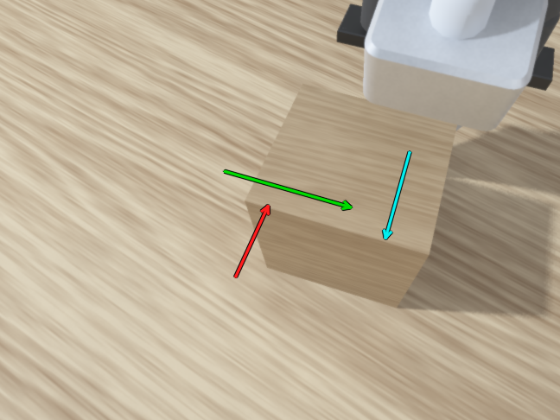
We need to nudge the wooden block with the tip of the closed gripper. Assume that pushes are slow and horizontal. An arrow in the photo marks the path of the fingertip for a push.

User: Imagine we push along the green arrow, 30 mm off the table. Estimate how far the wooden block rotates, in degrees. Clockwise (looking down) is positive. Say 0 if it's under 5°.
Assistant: 0
